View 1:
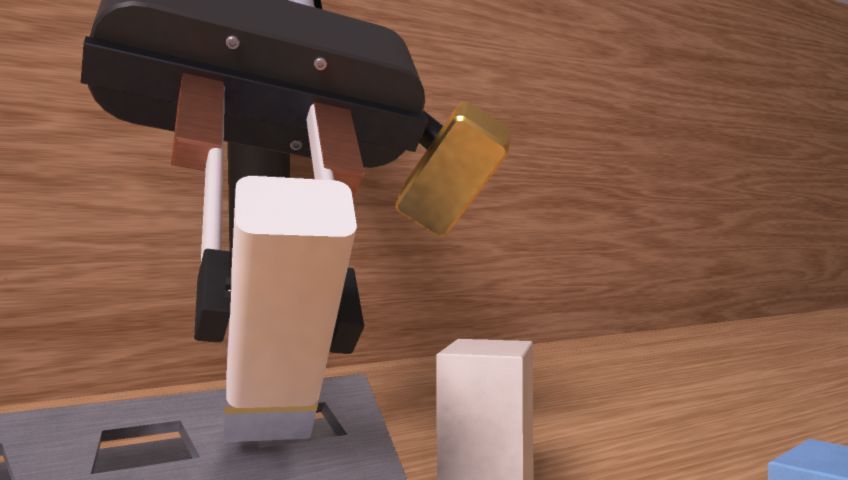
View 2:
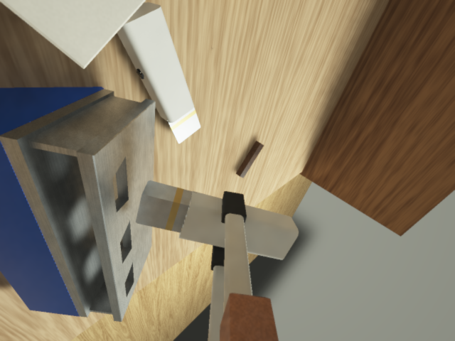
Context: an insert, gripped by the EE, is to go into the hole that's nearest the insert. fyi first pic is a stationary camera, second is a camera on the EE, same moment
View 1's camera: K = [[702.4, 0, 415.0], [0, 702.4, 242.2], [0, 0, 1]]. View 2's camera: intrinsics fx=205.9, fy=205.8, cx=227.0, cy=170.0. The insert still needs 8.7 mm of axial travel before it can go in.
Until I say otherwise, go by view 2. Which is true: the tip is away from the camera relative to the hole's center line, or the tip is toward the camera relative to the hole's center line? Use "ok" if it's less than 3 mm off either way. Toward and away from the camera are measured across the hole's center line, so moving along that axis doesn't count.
away
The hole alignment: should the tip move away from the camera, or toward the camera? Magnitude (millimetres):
13.5 mm toward
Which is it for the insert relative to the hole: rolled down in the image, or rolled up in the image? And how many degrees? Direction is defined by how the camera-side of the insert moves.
11° up
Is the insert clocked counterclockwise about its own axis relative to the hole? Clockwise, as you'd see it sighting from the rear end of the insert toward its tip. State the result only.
no
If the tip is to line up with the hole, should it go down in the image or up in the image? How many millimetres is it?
6.6 mm up
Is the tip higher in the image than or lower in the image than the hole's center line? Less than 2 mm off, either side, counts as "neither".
lower
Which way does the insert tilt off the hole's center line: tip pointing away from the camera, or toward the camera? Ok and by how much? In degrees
8° toward
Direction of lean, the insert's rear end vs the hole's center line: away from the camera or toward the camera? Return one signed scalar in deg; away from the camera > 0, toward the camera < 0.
8
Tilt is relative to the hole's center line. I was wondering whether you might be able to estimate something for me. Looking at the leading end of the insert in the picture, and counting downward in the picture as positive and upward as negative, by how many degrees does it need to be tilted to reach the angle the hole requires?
+3°
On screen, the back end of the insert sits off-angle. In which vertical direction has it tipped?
Down
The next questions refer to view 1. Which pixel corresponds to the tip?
[266, 425]
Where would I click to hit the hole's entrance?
[299, 423]
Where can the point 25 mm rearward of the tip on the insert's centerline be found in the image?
[272, 383]
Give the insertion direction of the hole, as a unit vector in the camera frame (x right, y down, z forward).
[-0.31, 0.74, 0.59]
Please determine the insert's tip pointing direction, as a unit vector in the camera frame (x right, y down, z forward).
[-0.21, 0.69, 0.69]
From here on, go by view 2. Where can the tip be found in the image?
[141, 203]
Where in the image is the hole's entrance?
[121, 187]
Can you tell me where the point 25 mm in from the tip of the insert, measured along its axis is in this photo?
[182, 213]
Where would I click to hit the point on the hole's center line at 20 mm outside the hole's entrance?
[158, 194]
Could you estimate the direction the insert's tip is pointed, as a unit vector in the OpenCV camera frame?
[-0.94, -0.28, -0.21]
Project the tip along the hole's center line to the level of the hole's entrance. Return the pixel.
[126, 200]
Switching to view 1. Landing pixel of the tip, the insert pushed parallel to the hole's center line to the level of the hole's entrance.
[262, 440]
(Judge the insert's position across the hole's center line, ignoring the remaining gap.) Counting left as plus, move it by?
-10.0 mm
